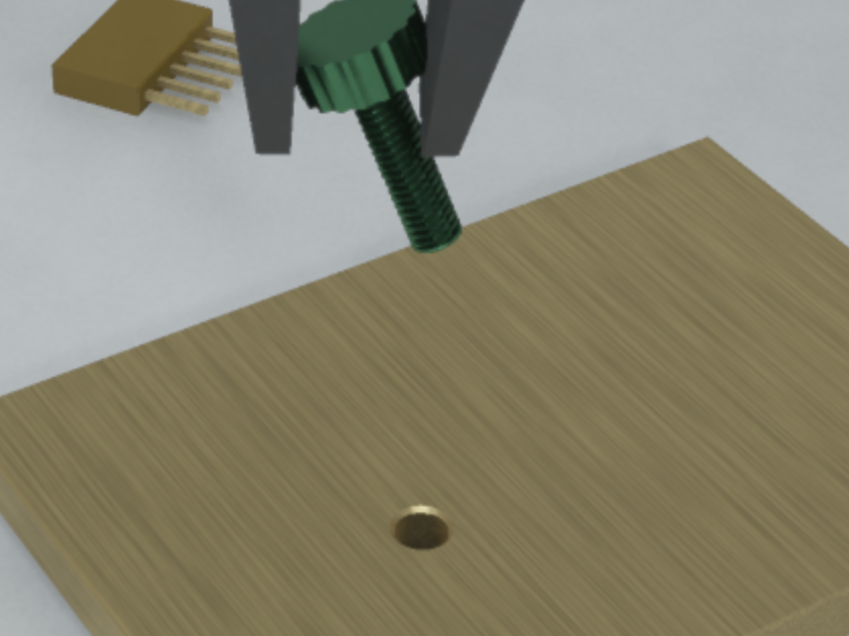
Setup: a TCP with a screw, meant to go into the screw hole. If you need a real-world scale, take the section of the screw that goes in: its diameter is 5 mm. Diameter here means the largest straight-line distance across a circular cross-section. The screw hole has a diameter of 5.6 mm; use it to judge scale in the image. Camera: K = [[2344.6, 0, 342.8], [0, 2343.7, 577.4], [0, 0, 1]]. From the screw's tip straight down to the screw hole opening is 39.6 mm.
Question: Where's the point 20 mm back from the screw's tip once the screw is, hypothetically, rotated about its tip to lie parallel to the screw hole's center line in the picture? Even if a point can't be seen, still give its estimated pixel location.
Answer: (447, 41)
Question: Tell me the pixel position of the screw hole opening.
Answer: (421, 527)
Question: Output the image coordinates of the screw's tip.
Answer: (437, 237)
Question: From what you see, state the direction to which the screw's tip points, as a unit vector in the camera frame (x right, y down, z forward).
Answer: [0.36, 0.72, 0.59]
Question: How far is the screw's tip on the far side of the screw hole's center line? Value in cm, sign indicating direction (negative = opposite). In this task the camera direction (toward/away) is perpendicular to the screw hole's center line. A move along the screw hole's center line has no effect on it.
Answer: -0.4
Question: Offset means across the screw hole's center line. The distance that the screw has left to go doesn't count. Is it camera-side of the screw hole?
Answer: Yes.
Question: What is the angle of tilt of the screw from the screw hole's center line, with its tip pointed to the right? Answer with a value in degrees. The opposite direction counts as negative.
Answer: 22
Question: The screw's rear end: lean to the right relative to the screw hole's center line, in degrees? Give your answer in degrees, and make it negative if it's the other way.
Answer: -22
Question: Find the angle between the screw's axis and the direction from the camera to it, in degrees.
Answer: 60°
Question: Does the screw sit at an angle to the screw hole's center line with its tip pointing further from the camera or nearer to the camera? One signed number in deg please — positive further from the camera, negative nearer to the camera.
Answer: -4
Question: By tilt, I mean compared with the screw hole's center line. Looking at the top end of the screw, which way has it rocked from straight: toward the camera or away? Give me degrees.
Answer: Away from the camera, 4°
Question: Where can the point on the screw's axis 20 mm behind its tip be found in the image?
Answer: (357, 45)
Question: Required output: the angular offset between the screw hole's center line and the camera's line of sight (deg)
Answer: 47°
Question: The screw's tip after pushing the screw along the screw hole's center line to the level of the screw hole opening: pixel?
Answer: (420, 557)
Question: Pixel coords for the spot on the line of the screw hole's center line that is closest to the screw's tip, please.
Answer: (438, 208)
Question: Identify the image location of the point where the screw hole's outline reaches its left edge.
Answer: (394, 526)
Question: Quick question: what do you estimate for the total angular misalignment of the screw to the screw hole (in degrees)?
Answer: 22°
